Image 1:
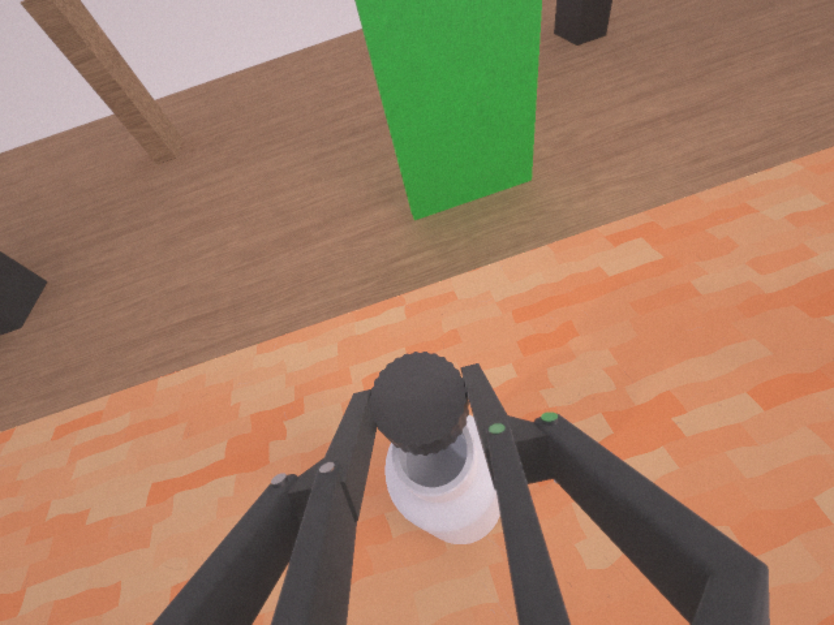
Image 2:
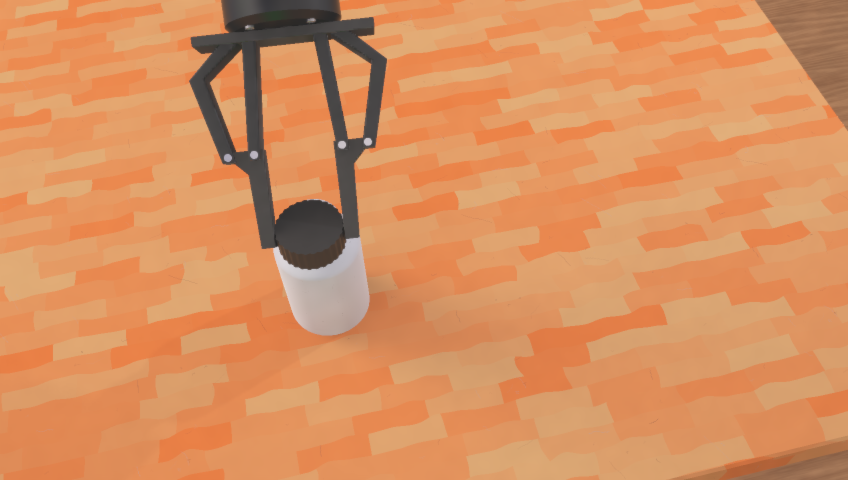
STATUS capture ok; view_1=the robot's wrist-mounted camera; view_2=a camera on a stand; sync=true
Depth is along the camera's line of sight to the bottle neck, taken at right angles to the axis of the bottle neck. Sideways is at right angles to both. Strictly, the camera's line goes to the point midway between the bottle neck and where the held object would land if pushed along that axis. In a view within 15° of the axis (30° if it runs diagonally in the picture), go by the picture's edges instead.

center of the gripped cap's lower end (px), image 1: [423, 407]
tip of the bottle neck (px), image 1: [432, 449]
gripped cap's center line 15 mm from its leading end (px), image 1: [417, 395]
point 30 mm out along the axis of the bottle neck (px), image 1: [418, 425]
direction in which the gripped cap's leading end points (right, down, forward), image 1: [0.20, 0.56, 0.81]
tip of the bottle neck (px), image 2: [311, 221]
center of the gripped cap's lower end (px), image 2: [312, 241]
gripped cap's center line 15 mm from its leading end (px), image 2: [309, 226]
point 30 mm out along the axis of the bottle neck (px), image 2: [304, 191]
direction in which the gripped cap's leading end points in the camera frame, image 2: [0.04, 0.59, 0.81]
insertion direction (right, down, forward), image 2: [0.04, 0.56, 0.83]
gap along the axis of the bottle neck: 3.3 mm
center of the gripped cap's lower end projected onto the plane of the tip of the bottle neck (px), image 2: [313, 244]
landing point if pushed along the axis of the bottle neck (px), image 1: [424, 410]
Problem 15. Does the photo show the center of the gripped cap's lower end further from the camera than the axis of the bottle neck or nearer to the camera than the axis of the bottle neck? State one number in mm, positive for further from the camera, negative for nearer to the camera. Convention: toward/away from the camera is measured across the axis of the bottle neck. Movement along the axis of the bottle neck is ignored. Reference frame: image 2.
-17.4
